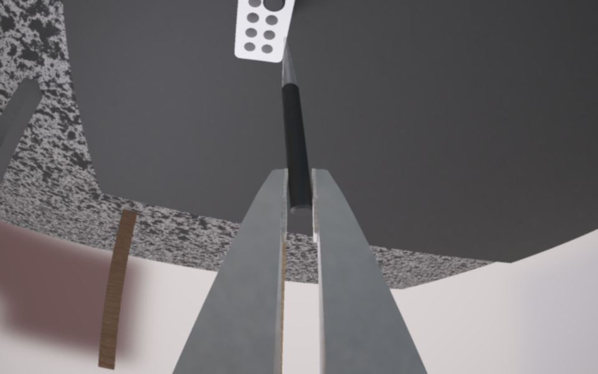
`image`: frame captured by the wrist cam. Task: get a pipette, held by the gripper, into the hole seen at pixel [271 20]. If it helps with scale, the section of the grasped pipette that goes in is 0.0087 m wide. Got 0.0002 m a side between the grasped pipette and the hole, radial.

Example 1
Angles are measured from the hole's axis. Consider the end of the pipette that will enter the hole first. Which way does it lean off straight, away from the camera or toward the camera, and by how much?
Away from the camera, 3.5°
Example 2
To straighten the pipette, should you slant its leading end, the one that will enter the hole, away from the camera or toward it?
toward
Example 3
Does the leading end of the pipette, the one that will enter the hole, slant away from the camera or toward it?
away
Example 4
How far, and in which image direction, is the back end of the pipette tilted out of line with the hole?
5.5° to the right
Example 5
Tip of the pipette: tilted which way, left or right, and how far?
5.5° to the left
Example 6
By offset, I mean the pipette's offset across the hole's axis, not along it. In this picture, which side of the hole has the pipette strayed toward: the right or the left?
It has strayed toward the right.
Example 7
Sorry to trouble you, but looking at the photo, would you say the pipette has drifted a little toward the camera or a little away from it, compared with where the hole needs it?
away
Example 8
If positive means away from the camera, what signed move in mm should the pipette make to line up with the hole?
-1.8 mm
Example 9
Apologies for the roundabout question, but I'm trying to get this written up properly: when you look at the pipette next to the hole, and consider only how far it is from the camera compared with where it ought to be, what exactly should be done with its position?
Move it closer to the camera
